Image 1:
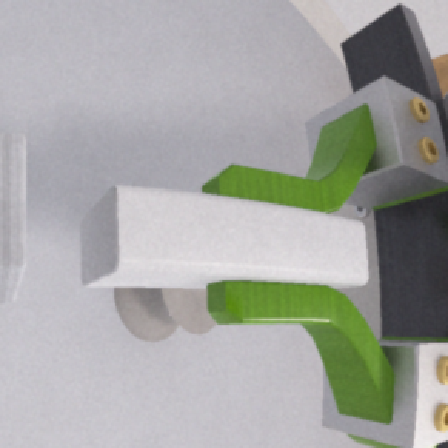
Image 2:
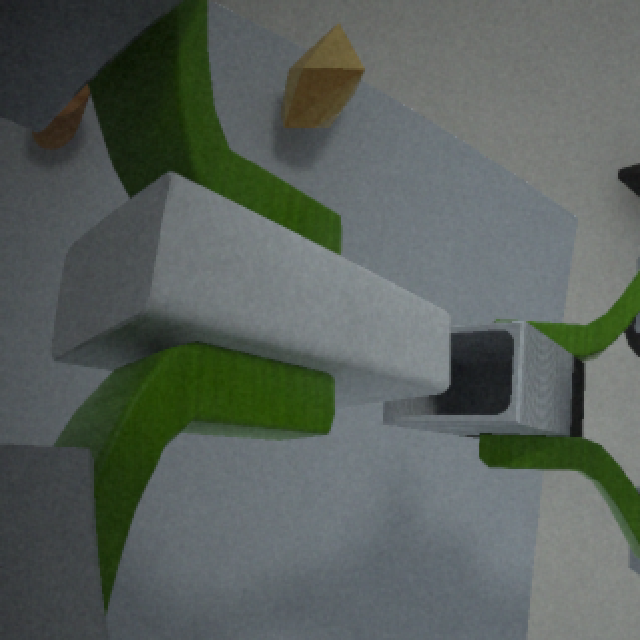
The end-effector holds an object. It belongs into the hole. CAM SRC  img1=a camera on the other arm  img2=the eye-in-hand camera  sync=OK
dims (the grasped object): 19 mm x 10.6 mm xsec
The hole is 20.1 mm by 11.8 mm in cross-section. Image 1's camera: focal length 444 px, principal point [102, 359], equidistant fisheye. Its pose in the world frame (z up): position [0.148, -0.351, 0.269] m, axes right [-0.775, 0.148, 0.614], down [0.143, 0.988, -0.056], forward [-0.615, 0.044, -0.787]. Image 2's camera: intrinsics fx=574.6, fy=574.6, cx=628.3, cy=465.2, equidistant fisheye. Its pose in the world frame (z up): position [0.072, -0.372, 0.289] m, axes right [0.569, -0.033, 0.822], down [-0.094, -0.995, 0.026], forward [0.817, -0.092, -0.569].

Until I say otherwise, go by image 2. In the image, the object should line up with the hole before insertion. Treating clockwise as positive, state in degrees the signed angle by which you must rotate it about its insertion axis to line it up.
+5.0°

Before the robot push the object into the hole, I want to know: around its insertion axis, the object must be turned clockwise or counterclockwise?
Clockwise

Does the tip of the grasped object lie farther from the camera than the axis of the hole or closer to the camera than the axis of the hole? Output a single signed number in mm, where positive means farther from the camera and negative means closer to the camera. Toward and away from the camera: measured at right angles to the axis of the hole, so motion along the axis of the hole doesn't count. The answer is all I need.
3.3

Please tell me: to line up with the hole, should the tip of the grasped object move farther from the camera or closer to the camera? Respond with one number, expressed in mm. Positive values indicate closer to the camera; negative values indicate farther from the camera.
3.3

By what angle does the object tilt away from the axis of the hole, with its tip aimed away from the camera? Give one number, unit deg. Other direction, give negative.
-1.0

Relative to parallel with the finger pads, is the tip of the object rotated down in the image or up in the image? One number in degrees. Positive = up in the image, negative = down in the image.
-0.2
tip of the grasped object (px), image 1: [95, 241]
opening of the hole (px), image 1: [19, 231]
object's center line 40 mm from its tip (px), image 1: [323, 258]
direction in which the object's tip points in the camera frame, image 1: [-0.97, 0.04, -0.26]
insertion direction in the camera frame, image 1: [-0.97, 0.04, -0.24]
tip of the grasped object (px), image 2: [387, 360]
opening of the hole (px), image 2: [447, 373]
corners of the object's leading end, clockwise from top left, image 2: [334, 333], [450, 308], [451, 392], [332, 409]
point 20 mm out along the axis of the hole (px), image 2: [364, 344]
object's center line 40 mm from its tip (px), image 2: [110, 276]
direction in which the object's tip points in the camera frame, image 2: [0.20, 0.02, 0.98]
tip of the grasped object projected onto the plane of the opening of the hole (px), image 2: [427, 373]
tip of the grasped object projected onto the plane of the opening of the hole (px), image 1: [17, 240]

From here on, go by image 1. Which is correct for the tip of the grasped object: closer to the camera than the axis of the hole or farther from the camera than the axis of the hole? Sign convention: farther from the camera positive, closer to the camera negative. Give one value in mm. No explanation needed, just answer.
3.2

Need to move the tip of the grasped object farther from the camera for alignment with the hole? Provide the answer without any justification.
no
